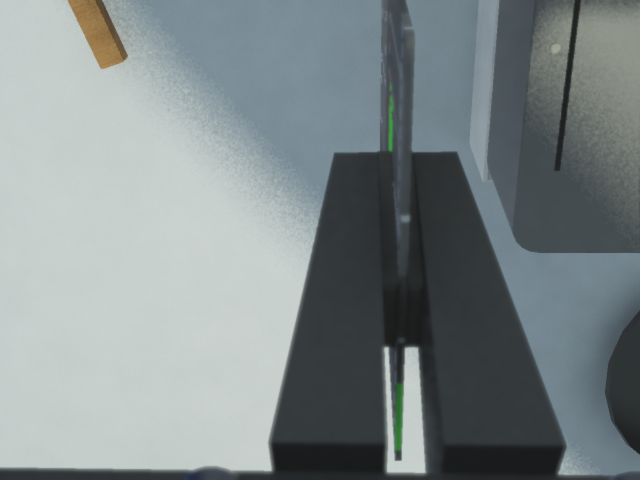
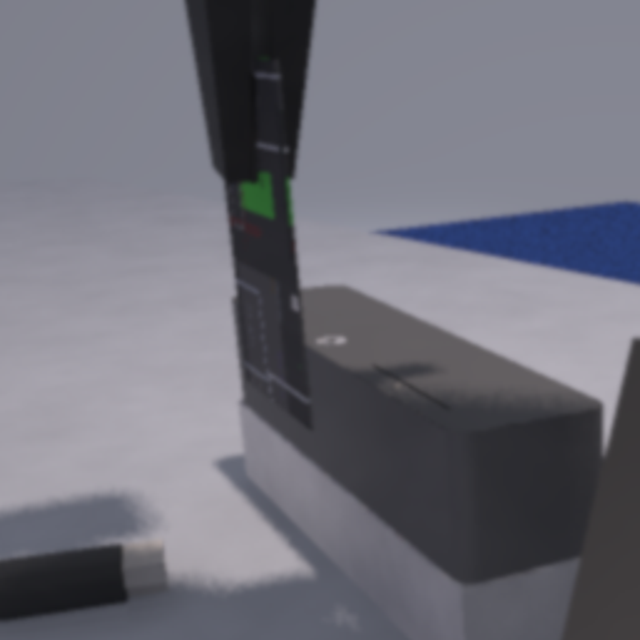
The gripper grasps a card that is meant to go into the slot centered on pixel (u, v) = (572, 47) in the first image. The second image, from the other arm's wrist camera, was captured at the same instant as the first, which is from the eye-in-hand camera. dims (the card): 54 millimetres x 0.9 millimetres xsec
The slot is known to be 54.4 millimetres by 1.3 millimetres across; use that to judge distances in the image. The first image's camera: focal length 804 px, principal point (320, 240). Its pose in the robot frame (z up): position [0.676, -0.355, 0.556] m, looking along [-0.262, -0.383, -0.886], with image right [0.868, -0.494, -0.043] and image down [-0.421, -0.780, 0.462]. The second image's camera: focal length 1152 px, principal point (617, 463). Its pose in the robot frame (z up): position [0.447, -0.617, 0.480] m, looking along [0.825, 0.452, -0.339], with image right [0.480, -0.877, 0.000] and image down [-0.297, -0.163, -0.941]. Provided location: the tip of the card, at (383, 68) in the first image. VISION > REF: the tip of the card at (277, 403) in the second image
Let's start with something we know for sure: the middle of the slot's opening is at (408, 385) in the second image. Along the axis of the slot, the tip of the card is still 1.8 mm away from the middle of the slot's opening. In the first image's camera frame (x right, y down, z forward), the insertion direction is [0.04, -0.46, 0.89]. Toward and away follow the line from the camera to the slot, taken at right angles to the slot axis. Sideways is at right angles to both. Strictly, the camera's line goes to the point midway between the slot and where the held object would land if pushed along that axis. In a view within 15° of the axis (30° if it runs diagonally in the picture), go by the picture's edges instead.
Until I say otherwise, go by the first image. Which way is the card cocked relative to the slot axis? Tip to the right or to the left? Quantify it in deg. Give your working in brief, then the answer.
Tip at (383, 68)
50 mm back along its center line: (391, 158)
If it were straight, that would be at (391, 158)
The difference has a component of 0.0 px to the right
At about 6.58 px/mm, that's 0.0 / 6.58 = 0.0 mm
Its rear end leans asin(0.0 / 50) = 0° that way
=> 0 degrees

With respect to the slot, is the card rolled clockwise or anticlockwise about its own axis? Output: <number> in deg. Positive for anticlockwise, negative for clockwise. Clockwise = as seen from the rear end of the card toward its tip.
0

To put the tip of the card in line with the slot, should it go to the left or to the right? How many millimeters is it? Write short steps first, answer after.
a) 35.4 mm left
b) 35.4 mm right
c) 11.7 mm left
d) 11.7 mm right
Tip at (383, 68), slot at (572, 47)
Gap along the axis ≈ 1.8 mm
Pushed straight in, it lands at (382, 66)
Its miss has a component of 177.8 px to the left
Scale that way ≈ 5.02 px/mm
Offset = 177.8 / 5.02 = 35.4 mm
=> b
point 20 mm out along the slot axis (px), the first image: (597, 75)
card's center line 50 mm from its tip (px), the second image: (257, 211)
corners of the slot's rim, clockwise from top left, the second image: (372, 365), (376, 365), (450, 407), (446, 408)
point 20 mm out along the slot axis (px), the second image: (404, 316)
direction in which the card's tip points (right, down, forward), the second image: [0.00, 0.94, 0.34]
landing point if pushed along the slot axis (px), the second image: (278, 410)

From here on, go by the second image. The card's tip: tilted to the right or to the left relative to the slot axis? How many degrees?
0 degrees
